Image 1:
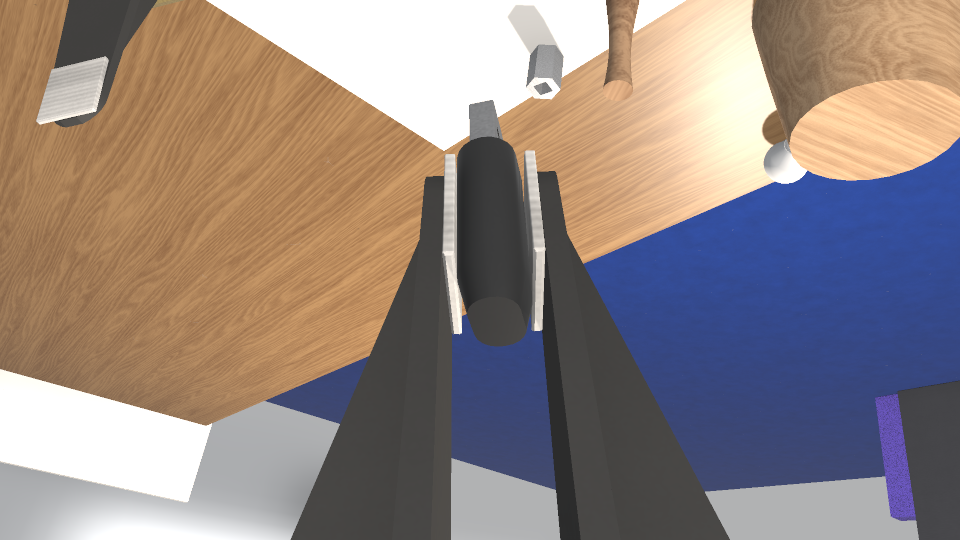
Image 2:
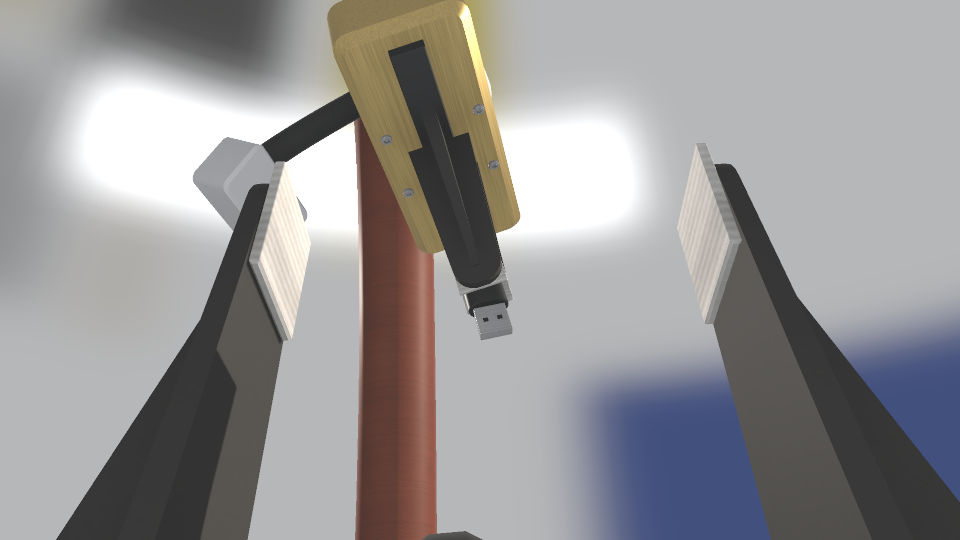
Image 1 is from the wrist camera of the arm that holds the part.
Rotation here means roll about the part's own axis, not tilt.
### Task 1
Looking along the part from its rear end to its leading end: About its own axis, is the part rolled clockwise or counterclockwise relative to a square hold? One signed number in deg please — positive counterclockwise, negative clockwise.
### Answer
10

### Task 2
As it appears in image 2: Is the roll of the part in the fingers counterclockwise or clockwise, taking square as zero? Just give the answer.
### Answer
Clockwise

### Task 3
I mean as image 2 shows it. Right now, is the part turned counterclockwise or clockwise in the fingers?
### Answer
Clockwise

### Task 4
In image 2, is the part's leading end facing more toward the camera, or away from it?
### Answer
Toward
